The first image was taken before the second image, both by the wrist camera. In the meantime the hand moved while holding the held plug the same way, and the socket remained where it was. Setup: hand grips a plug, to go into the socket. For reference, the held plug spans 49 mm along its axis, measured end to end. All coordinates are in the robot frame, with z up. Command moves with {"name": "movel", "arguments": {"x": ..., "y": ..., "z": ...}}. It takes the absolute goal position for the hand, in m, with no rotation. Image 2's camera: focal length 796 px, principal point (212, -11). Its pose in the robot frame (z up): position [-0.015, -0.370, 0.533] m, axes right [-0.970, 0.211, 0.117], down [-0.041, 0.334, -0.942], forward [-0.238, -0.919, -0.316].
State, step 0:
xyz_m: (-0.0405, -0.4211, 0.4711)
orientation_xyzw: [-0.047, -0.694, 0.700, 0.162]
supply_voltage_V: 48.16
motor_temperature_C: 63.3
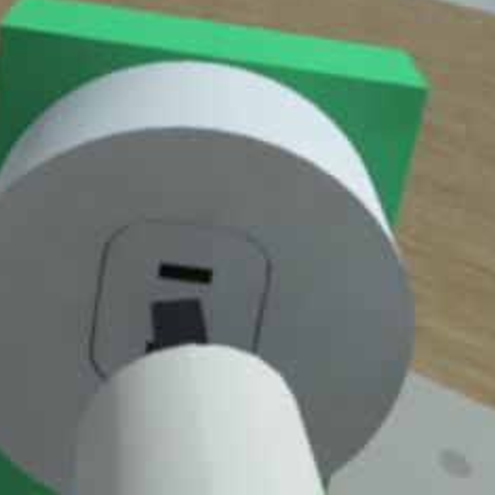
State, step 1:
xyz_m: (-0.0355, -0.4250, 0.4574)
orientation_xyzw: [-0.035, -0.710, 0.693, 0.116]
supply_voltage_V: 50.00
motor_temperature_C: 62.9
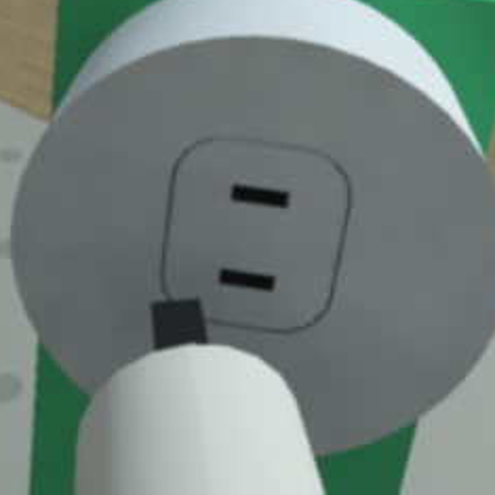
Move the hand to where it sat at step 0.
{"name": "movel", "arguments": {"x": -0.0405, "y": -0.4211, "z": 0.4711}}
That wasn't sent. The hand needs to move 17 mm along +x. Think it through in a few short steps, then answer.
Now at (-0.0355, -0.4250, 0.4574)
Move by (0.0170, 0.0000, 0.0000)
x: -0.0355 + 0.0170 = -0.0185
y: -0.4250 + 0.0000 = -0.4250
z: 0.4574 + 0.0000 = 0.4574
Answer: {"name": "movel", "arguments": {"x": -0.0185, "y": -0.4250, "z": 0.4574}}
